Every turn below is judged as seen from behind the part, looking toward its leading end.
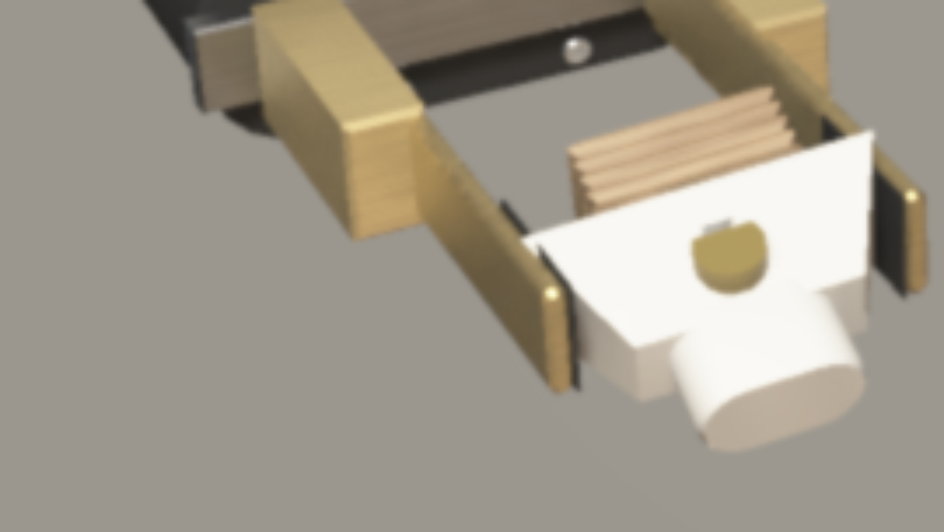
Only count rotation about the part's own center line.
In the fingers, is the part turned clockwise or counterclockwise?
clockwise
